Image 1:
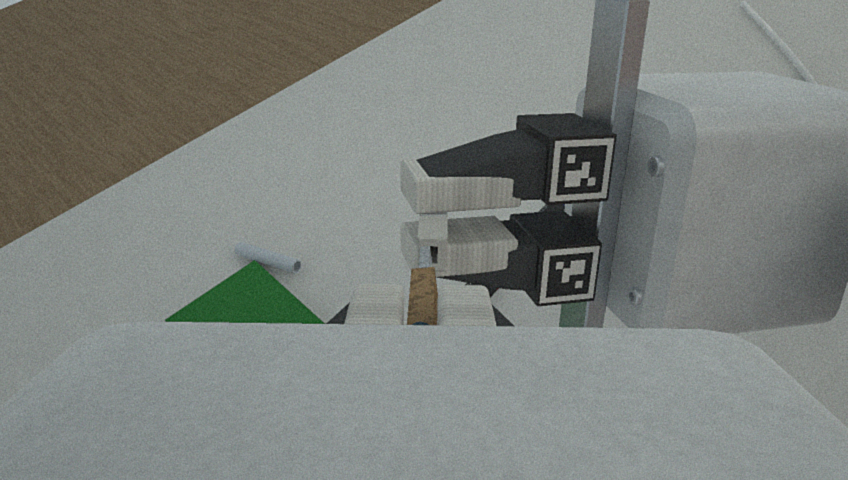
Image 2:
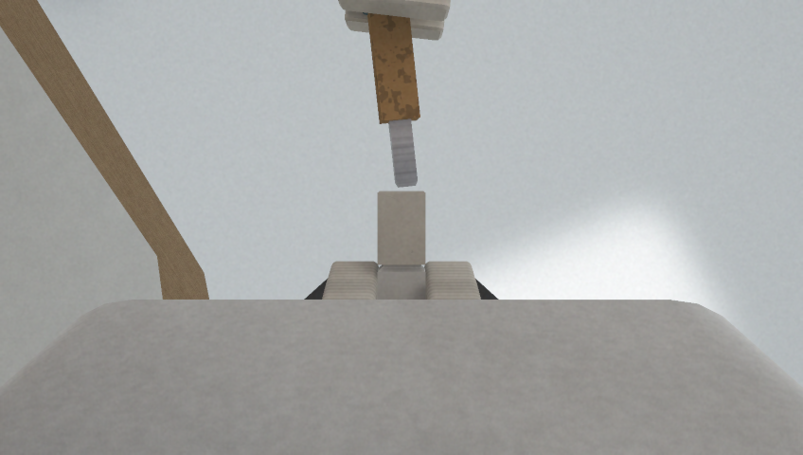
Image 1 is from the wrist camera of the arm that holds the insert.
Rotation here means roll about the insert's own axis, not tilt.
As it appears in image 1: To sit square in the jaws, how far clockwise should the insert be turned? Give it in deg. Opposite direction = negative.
+7
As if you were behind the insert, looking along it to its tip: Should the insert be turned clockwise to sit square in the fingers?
yes
